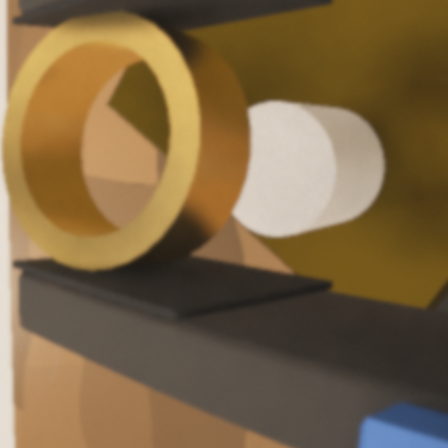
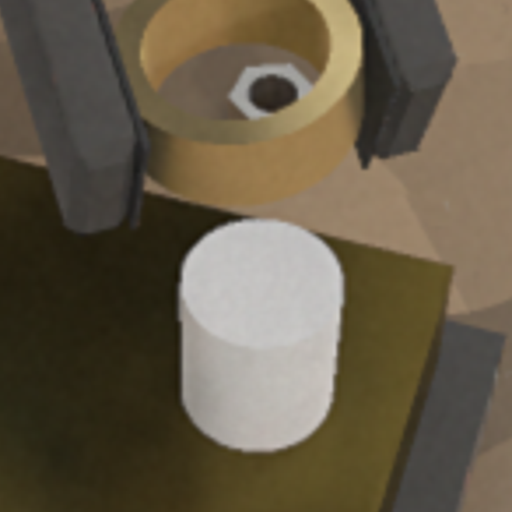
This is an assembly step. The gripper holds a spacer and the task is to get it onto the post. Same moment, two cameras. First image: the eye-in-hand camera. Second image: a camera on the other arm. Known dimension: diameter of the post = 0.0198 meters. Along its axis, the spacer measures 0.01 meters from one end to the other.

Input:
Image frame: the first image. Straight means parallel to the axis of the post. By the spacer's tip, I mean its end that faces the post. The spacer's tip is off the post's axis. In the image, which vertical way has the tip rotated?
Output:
Down

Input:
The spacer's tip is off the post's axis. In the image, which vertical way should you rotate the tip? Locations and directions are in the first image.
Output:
Up
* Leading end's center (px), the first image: [148, 146]
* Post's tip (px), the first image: [274, 169]
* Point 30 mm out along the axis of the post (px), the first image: [154, 176]
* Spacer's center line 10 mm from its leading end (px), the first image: [90, 138]
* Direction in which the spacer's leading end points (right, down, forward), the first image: [0.68, 0.09, 0.73]
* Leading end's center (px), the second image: [241, 112]
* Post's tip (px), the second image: [262, 282]
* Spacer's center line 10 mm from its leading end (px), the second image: [236, 48]
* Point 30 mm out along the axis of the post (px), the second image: [270, 112]
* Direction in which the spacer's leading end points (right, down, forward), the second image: [0.08, 0.51, 0.86]
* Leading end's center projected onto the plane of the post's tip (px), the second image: [235, 289]
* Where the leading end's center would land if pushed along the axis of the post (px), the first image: [274, 145]
